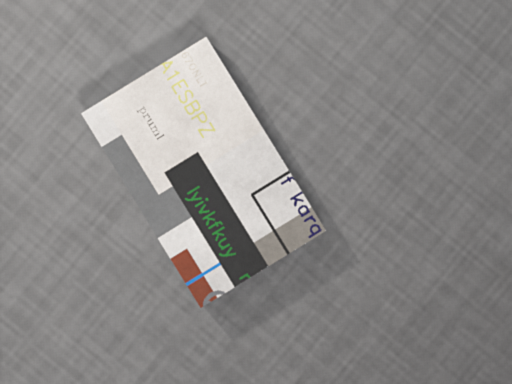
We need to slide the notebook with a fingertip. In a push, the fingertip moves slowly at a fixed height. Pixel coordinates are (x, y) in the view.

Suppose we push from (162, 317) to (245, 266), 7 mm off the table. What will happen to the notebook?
It slides, and turns counterclockwise by about 20° (seen from above).
